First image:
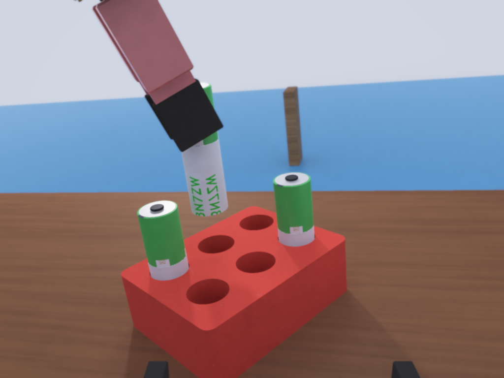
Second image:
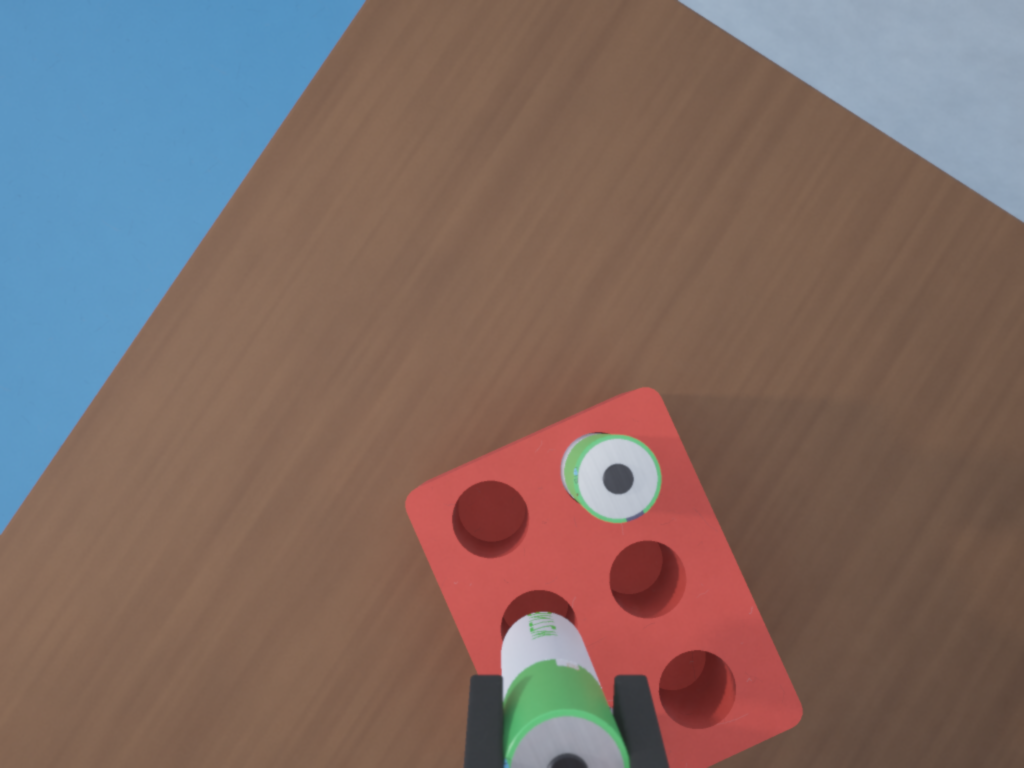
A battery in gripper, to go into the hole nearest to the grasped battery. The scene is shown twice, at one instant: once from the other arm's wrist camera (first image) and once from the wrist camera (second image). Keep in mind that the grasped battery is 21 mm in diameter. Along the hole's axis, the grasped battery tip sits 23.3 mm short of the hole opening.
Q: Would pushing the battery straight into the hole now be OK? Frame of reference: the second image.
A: Yes. It's lined up and straight, so push it straight in.
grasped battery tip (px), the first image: (210, 208)
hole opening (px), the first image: (216, 243)
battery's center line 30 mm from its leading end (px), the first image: (202, 159)
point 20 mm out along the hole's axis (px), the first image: (211, 213)
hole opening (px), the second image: (539, 629)
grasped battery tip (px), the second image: (543, 653)
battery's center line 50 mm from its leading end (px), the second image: (558, 728)
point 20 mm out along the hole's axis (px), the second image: (543, 648)
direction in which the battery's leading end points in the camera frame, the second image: [-0.02, 0.05, 1.00]
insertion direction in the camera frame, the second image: [-0.01, 0.05, 1.00]
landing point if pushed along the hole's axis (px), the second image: (538, 630)
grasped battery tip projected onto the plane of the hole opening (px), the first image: (215, 243)
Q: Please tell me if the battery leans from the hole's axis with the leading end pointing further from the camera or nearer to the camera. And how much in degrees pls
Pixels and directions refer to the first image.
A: 0°
